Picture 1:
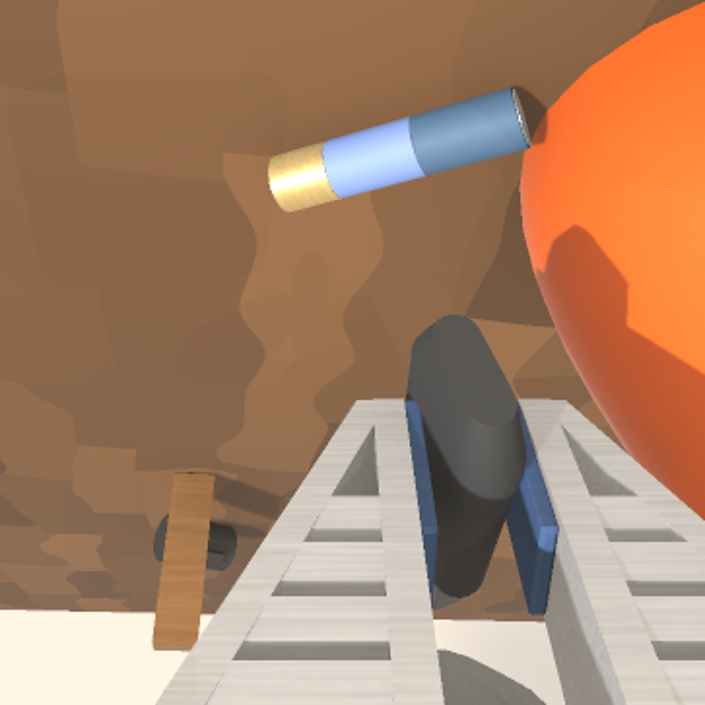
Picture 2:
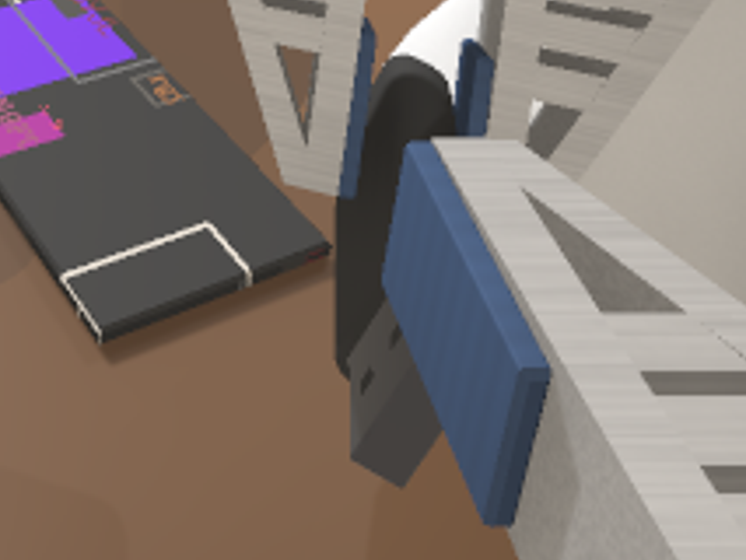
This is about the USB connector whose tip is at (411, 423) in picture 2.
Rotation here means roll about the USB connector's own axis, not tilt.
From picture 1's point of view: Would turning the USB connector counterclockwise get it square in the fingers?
no

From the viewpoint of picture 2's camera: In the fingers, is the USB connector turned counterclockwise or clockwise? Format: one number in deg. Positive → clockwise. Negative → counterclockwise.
18

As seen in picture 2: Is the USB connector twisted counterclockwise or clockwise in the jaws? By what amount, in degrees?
clockwise, 18°
